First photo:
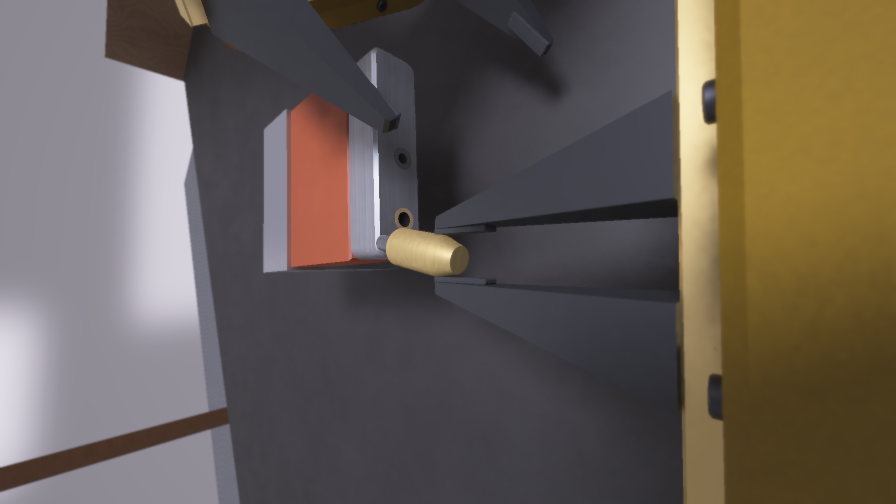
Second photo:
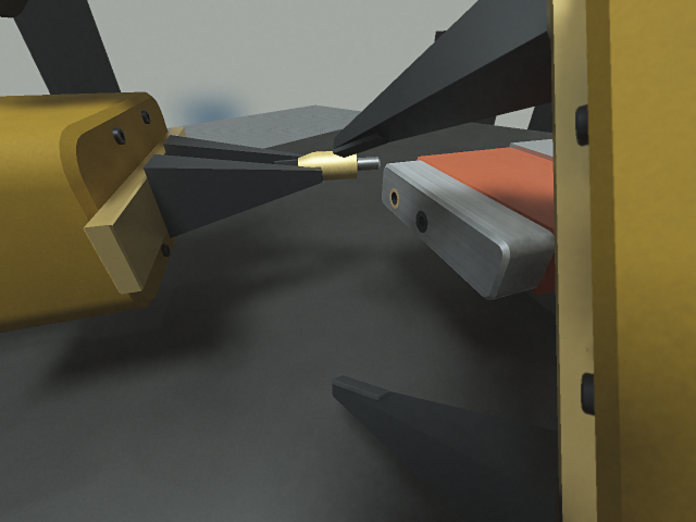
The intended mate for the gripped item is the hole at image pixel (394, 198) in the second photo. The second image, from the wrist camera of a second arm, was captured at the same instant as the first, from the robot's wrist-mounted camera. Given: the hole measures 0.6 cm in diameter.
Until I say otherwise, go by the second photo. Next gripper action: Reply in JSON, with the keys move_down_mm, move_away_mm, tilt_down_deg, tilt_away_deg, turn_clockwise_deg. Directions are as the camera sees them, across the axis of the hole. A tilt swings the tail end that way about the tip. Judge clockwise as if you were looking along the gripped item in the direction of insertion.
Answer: {"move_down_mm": 16.4, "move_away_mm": -4.0, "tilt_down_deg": 3, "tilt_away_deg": -13, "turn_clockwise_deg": 0}

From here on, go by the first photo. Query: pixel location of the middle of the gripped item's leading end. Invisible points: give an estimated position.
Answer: [381, 242]

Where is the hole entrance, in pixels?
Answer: [404, 219]

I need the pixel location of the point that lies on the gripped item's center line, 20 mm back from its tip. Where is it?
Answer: [419, 251]

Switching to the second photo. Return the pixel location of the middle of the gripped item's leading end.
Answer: [379, 163]

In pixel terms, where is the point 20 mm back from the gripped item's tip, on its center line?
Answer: [335, 165]

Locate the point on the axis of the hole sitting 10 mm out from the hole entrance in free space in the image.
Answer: [374, 201]

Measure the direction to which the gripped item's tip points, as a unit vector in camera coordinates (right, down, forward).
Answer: [0.99, -0.08, 0.08]

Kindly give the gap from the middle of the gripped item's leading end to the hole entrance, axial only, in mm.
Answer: 4.0

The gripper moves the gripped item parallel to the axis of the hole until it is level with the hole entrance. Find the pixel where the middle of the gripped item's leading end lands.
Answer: [387, 162]

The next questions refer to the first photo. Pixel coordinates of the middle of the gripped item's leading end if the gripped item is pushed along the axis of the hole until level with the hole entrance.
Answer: [374, 243]
